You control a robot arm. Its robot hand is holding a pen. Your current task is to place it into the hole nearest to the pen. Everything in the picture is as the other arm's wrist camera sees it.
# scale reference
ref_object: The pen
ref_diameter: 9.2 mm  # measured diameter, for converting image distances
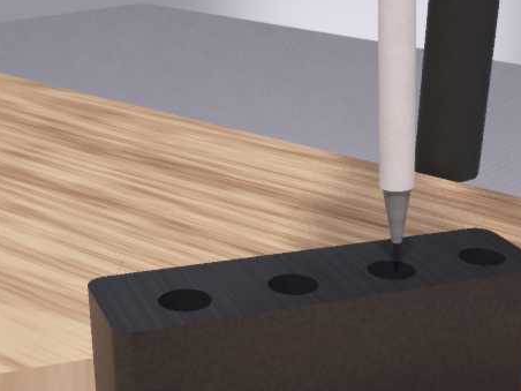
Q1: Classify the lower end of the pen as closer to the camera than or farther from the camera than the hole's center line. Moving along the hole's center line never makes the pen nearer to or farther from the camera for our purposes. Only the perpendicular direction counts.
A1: farther
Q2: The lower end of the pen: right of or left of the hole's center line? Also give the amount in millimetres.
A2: right, 1.1 mm
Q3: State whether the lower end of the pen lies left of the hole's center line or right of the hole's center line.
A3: right
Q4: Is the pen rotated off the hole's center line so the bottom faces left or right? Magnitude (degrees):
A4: right, 5 degrees
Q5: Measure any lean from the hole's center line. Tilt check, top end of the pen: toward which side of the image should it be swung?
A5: Right
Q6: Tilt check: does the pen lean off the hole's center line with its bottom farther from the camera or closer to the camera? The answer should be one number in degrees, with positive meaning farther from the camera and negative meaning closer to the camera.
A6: 1
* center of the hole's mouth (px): (391, 270)
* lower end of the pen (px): (396, 259)
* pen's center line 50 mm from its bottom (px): (396, 72)
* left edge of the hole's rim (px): (367, 268)
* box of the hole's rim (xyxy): [367, 260, 415, 279]
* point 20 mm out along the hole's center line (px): (397, 199)
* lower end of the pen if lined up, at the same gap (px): (392, 264)
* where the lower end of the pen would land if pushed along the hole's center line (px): (396, 265)
